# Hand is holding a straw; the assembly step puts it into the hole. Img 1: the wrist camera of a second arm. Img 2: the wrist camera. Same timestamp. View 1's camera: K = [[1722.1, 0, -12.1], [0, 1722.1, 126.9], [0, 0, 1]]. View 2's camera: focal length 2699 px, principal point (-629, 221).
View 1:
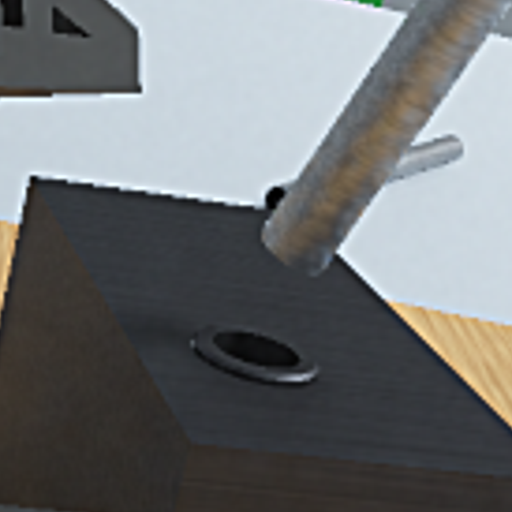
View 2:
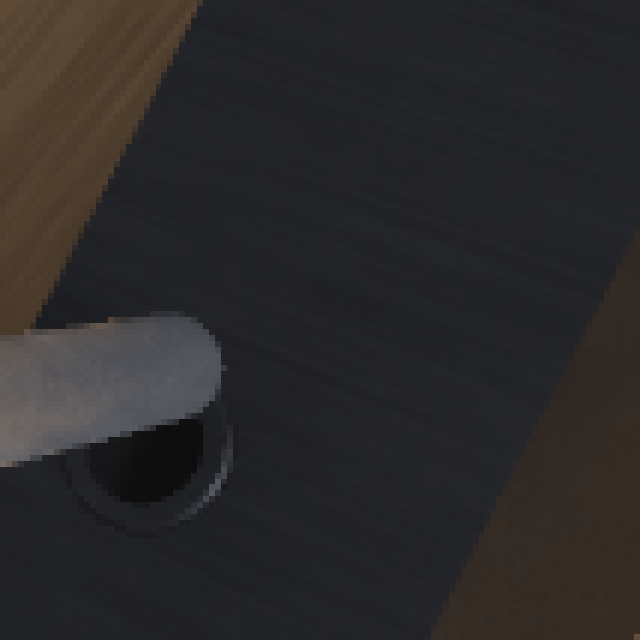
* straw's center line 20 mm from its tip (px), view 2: (87, 383)
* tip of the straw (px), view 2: (169, 366)

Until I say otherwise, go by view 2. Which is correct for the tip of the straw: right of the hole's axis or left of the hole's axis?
right

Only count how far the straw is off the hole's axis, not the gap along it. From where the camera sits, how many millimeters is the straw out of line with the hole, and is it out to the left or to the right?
5.7 mm, to the right
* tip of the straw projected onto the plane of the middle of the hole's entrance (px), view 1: (271, 333)
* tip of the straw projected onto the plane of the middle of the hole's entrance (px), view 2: (214, 402)

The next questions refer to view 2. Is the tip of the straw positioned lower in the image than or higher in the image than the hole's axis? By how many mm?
2.2 mm higher

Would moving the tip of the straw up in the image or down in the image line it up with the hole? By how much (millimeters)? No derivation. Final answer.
2.2 mm down
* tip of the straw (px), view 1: (292, 249)
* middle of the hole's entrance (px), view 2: (144, 445)

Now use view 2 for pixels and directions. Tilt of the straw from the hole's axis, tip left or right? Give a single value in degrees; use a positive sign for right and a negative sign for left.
-1
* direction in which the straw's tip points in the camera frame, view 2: [0.52, -0.01, 0.85]
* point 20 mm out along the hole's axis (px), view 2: (40, 370)
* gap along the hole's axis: 9.6 mm
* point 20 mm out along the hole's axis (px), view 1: (303, 166)
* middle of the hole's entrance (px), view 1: (256, 349)
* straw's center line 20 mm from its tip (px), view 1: (396, 99)

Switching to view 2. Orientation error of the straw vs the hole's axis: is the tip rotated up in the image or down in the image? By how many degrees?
20 degrees up

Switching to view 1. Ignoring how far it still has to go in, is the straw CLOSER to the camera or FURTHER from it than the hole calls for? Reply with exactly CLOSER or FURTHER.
FURTHER

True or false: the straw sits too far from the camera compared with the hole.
True
